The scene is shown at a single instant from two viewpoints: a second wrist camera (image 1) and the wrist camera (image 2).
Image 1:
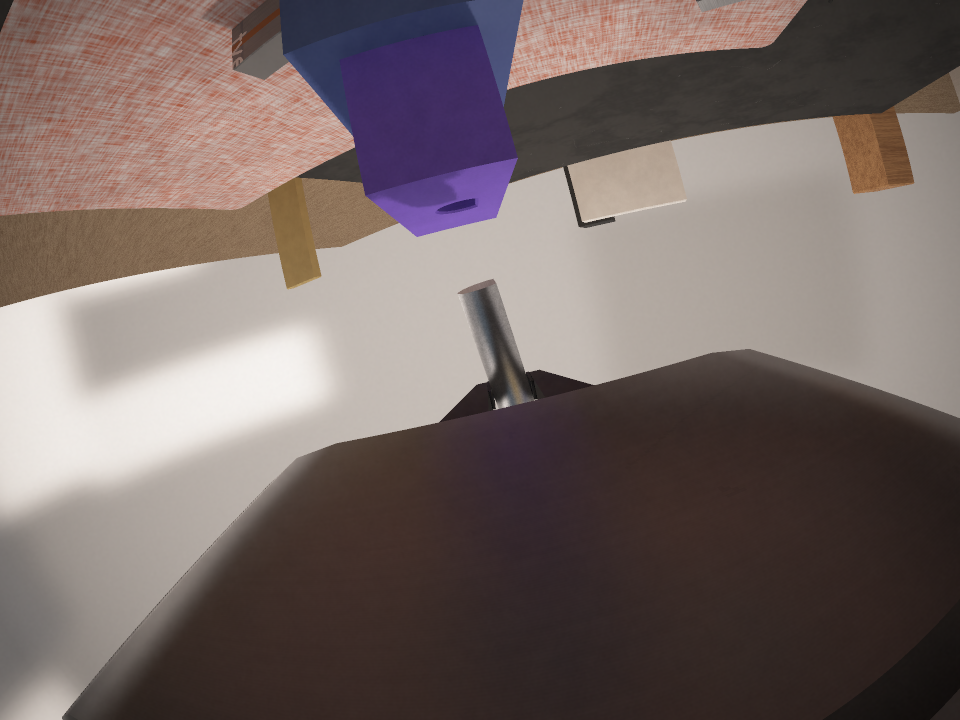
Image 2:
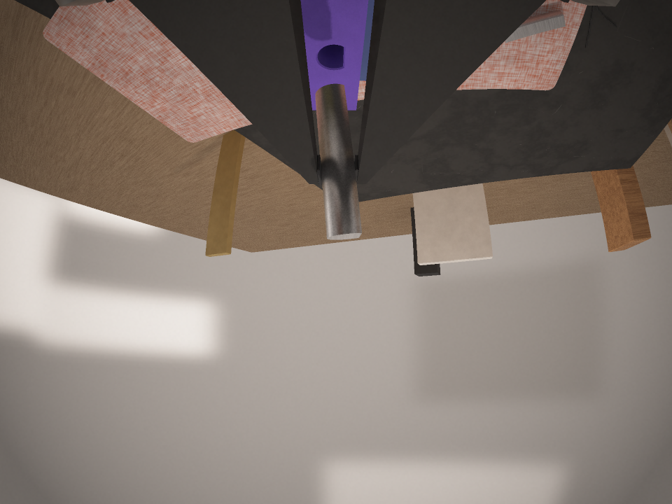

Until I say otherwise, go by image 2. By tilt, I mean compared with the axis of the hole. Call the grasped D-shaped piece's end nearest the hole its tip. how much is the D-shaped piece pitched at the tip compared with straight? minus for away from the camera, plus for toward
+7°
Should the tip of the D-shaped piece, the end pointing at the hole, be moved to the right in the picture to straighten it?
Yes
